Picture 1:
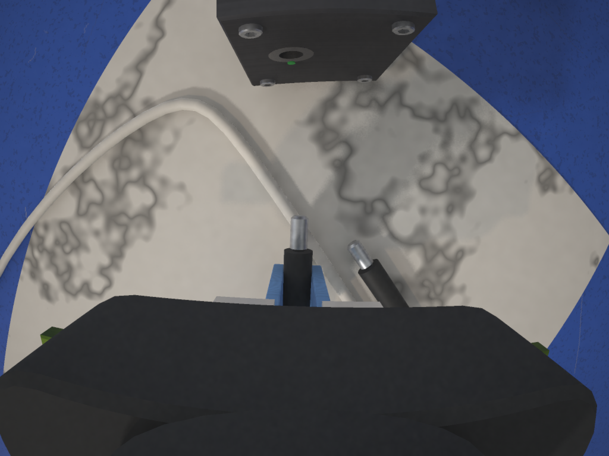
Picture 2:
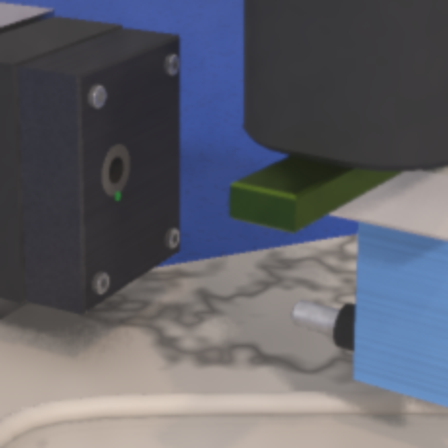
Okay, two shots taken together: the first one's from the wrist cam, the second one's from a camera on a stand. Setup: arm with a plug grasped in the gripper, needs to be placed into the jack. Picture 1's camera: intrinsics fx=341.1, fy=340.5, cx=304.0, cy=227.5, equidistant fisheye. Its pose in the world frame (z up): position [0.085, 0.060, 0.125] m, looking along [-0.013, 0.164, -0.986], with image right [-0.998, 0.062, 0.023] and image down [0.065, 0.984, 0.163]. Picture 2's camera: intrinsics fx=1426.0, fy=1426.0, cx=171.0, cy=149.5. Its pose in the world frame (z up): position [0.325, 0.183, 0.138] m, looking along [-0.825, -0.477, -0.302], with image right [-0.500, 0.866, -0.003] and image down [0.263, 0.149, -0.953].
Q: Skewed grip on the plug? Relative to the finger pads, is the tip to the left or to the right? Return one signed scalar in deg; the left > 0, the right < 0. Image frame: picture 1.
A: 0
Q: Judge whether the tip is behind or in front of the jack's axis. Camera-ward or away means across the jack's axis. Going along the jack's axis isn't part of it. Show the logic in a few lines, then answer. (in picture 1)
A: Picture 1: tip at (299, 215), jack at (291, 54)
Picture 2: tip at (296, 312), jack at (115, 170)
Let g be the gap along the axis, d the offset away from picture 1's camera, and s the offset to the right in picture 1
s ≈ -0.4 mm
In picture 1 it looks 47.7 mm out along the axis: 0.94 g + 0.34 d = 47.7
In picture 2 it looks 21.4 mm across the axis (down is positive): 0.93 d - 0.37 s = 21.4
Solving: g = 42.5 mm, d = 22.9 mm
Final answer: behind
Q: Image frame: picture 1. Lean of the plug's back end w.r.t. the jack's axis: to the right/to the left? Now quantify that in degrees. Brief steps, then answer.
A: Tip at (299, 215)
20 mm back along its center line: (297, 278)
If it were straight, that would be at (303, 277)
The difference has a component of 6.5 px to the left
At about 3.14 px/mm, that's 6.5 / 3.14 = 2.1 mm
Its back end leans asin(2.1 / 20) = 6° that way, so its tip points to the right
Final answer: 6° left
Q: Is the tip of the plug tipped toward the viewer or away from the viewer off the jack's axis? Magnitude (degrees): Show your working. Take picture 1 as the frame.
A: If it were straight, the plug would be seen about 97° from end-on
It's seen about 97° from end-on
Its back end leans 97 - 97 = 0°
Final answer: 0°
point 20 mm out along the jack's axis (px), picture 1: (296, 134)
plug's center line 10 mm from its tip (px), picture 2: (340, 323)
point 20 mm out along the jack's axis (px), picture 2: (199, 185)
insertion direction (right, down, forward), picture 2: [-0.87, -0.15, 0.48]
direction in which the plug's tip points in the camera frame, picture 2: [-0.81, -0.17, 0.56]
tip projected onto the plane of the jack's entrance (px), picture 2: (116, 271)
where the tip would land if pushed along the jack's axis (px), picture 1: (291, 79)
